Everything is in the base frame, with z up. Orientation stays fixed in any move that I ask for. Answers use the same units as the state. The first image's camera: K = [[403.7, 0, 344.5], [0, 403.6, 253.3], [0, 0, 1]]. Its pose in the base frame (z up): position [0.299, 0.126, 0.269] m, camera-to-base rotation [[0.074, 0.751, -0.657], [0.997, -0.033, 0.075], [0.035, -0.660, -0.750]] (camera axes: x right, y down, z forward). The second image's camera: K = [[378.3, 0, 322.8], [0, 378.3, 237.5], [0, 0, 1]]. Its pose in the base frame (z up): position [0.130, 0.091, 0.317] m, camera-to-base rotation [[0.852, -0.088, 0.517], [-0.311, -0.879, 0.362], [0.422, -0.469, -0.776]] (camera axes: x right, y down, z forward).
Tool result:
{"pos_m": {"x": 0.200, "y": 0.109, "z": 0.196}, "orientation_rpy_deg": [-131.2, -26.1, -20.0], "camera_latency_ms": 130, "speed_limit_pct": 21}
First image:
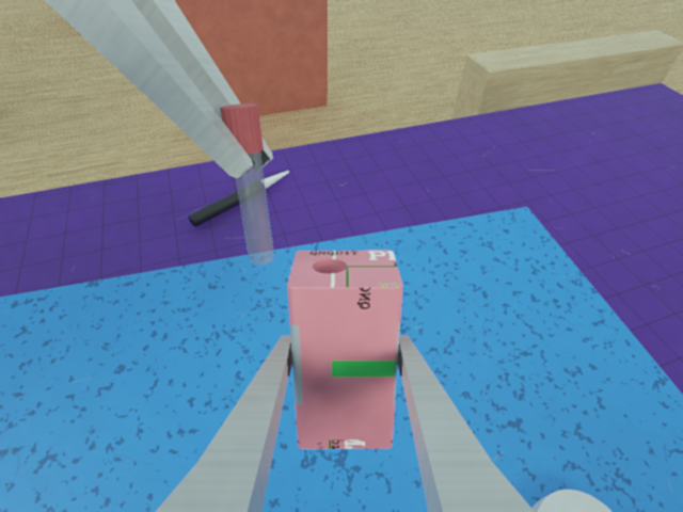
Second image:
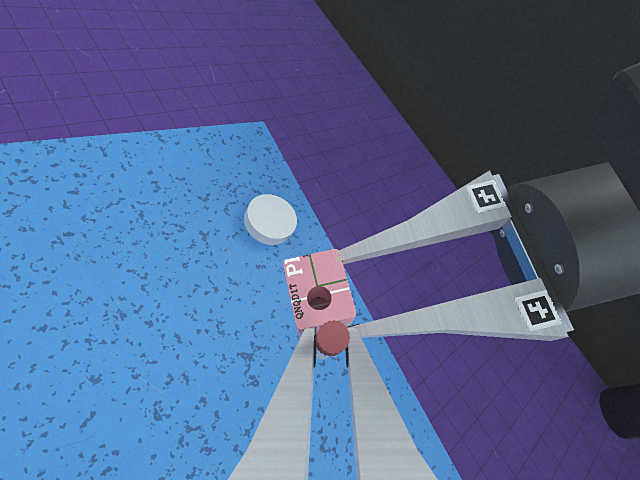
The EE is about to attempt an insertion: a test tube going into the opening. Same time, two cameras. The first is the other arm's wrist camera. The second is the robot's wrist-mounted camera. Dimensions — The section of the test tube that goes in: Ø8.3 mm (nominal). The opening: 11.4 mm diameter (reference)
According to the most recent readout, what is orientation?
[-131.2, -26.1, -20.0]
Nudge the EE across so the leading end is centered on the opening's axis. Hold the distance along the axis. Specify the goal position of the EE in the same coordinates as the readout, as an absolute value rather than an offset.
{"x": 0.205, "y": 0.131, "z": 0.199}
